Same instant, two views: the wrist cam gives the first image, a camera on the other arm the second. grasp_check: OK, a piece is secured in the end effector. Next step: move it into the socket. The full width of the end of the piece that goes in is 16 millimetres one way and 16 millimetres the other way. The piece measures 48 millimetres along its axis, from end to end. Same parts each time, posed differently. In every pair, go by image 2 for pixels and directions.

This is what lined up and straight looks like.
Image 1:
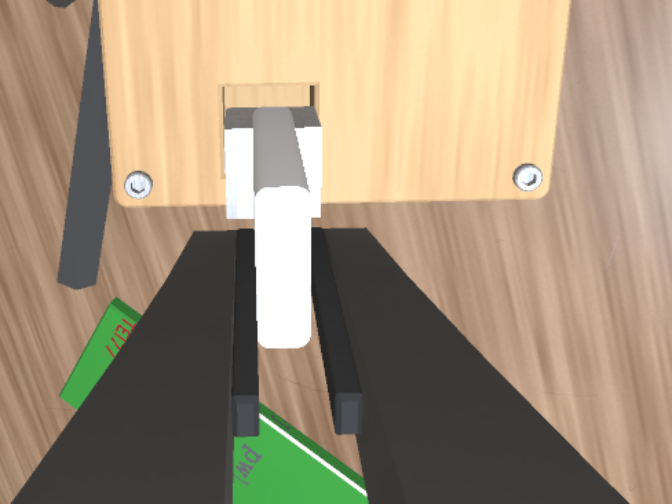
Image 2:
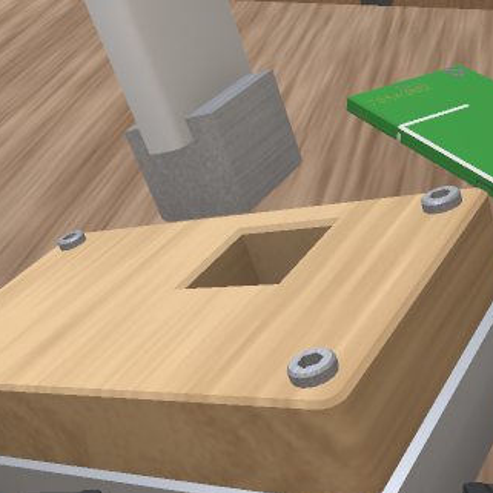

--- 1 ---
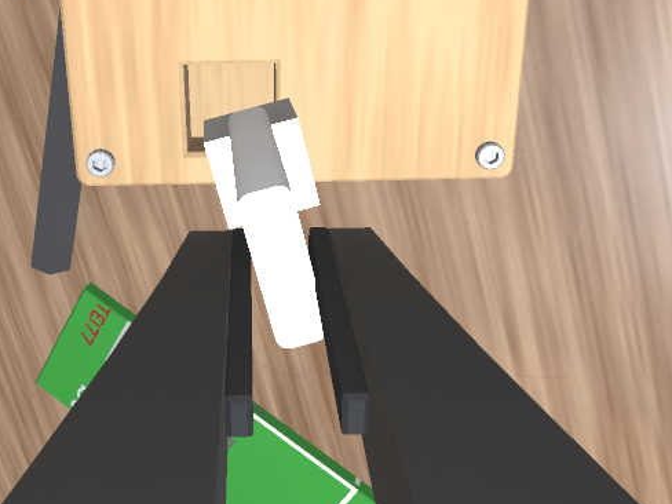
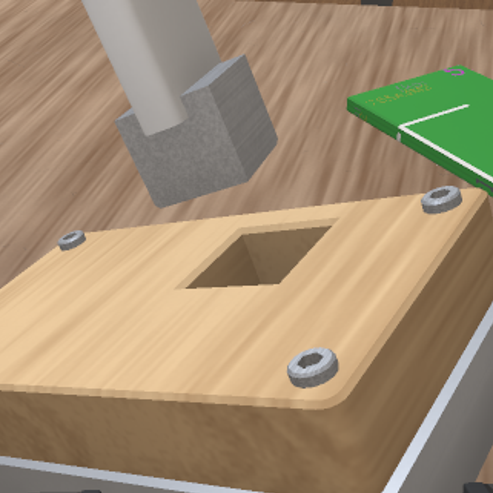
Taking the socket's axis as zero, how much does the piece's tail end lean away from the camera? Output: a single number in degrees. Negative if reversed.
+2

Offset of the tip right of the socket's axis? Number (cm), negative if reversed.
-0.1

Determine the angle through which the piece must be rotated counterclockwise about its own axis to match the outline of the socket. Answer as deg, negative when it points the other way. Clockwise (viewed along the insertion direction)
-14

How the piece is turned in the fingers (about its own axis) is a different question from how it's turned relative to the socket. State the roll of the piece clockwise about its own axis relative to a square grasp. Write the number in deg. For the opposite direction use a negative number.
-14

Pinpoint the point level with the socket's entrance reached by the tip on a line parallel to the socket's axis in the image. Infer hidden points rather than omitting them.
(245, 241)

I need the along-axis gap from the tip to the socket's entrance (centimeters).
1.2 cm

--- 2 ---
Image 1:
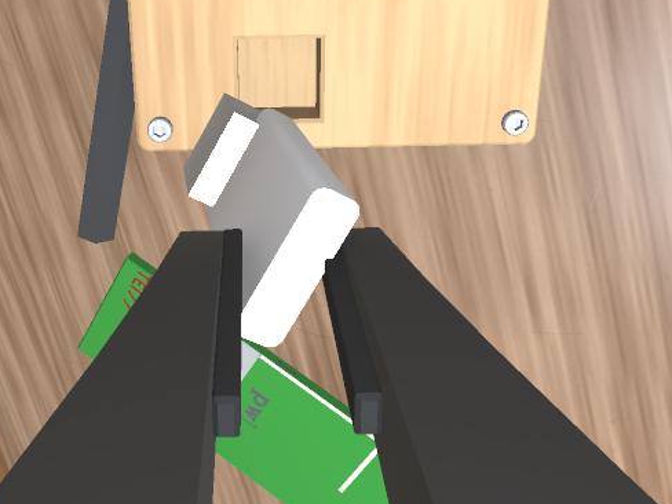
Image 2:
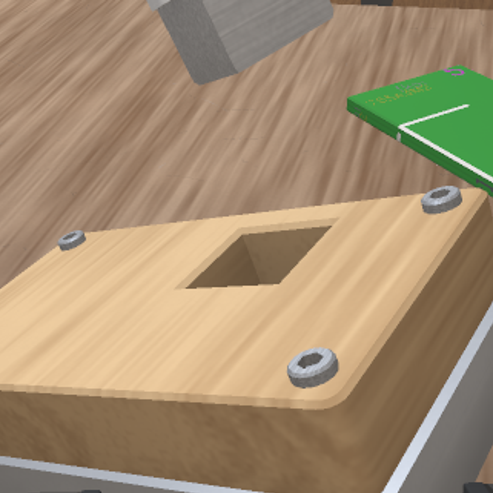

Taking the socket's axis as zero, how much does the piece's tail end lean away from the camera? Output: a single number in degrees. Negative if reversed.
+5

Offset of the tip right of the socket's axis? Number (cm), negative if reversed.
+1.1

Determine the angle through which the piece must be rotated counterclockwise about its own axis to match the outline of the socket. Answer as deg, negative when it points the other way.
+30

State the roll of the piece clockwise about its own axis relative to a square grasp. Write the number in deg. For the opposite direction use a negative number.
+30

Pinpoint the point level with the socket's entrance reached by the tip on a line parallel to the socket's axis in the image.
(321, 228)

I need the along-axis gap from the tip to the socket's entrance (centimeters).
2.7 cm

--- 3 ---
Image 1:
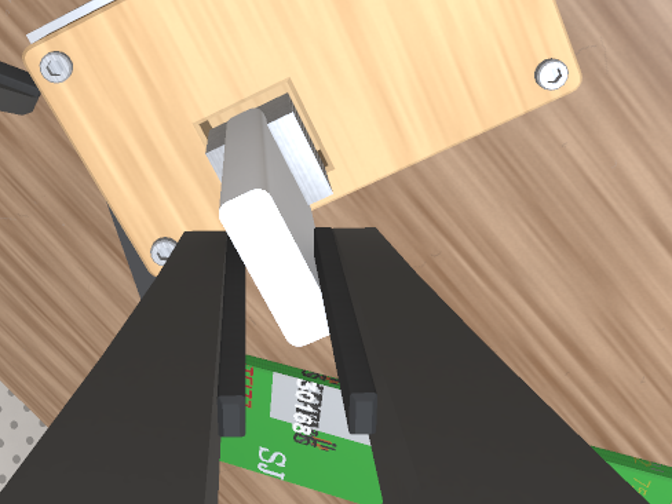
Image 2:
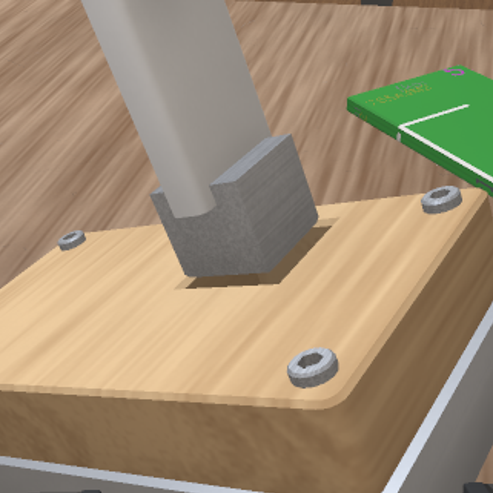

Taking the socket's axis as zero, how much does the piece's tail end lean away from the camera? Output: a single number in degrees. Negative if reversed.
0

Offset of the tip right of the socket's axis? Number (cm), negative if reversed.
0.0

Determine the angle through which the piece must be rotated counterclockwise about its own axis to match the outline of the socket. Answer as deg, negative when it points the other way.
0

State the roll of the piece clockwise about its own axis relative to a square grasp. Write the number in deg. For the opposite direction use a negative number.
-25

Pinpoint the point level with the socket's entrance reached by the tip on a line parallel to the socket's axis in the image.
(254, 252)

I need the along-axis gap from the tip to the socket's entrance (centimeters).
0.1 cm
